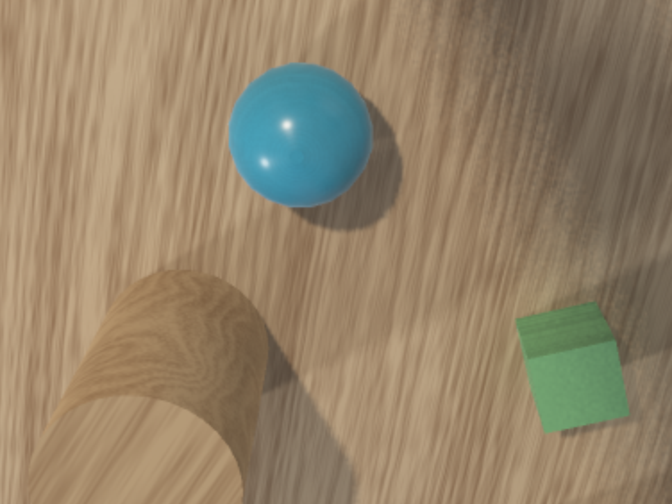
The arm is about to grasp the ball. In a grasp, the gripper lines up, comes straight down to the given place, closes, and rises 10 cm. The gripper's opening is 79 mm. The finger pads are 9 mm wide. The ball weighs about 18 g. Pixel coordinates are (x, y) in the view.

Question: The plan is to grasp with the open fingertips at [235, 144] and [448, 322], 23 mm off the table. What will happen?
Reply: A finger hits the ball on the way in.
